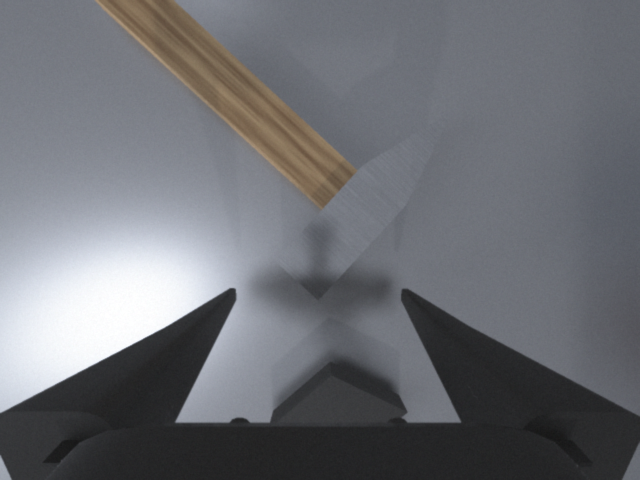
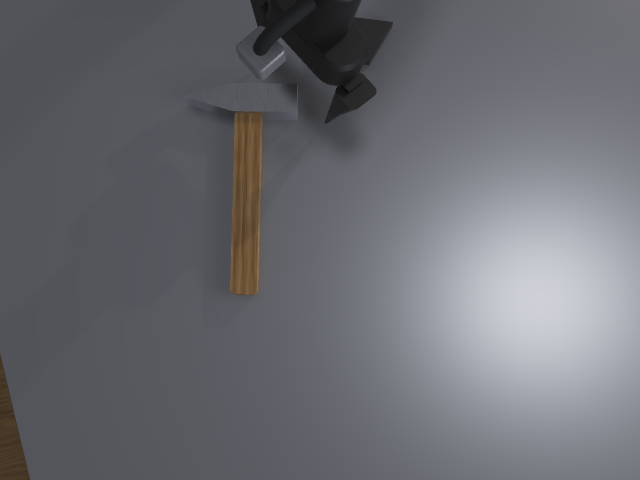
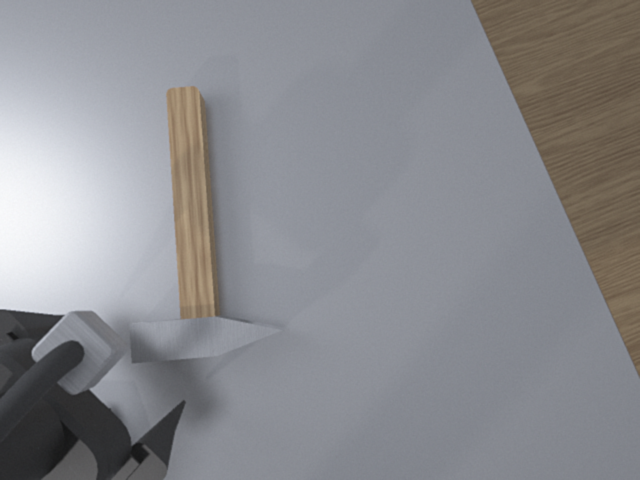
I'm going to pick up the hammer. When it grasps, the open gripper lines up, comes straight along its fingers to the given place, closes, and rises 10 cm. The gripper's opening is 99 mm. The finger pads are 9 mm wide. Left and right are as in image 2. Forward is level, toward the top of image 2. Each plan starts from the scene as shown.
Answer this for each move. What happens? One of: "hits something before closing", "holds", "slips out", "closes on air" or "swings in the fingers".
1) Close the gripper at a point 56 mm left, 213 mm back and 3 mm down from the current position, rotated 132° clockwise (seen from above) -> swings in the fingers
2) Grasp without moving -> slips out
